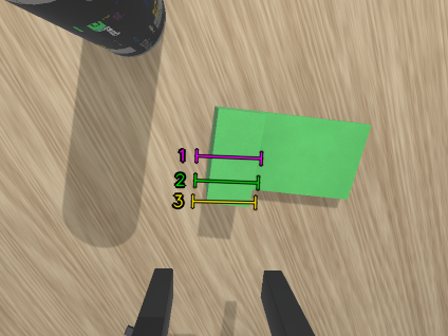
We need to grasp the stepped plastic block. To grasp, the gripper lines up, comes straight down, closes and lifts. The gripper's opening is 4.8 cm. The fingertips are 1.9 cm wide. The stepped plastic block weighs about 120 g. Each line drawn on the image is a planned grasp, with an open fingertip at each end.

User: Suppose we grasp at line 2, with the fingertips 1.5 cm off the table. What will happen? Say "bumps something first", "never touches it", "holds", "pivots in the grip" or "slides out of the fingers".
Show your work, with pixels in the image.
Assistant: Open fingertips: (195, 180) and (258, 182)
Way in: clear.
The fingers overlap it by 3.1 cm from their tips.
Width at the pads: 2.8 cm
Once gripped, the pads press on it head-on.
Weight: about 120 g
Center of mass: (263, 154), 3.6 cm horizontally from the middle of where it's gripped
The pads can hold that.
Answer: holds
